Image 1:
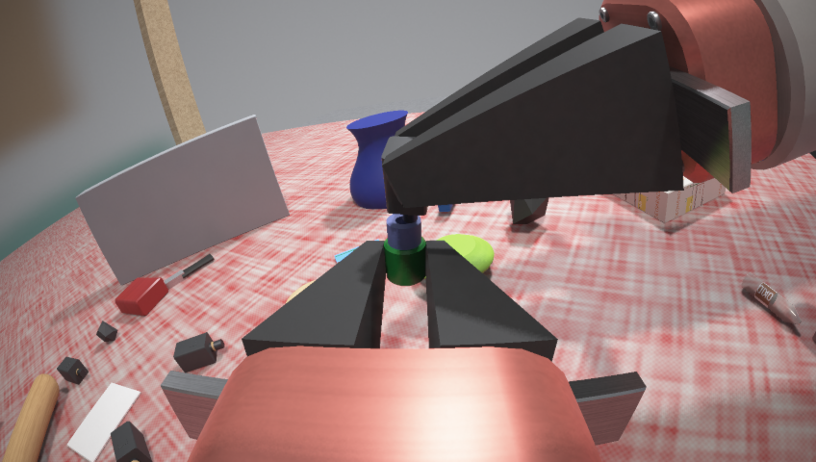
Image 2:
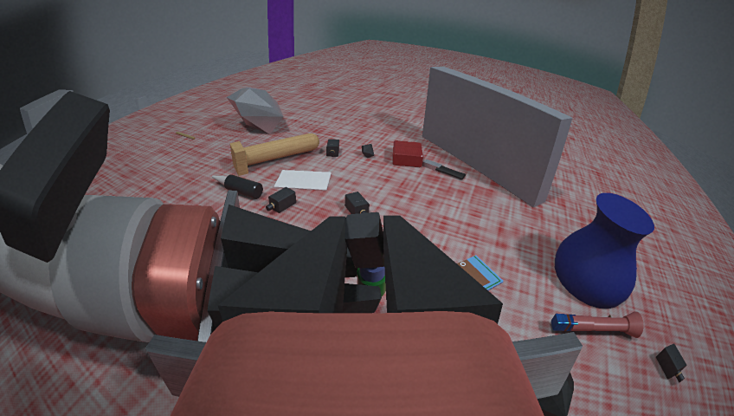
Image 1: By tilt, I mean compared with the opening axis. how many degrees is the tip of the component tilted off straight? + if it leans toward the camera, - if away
-12°
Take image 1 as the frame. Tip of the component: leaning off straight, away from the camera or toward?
Away
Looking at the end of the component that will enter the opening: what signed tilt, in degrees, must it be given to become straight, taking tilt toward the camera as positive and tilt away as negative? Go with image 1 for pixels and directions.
12°
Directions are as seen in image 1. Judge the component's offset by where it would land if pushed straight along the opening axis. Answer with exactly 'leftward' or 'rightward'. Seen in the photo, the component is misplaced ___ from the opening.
rightward
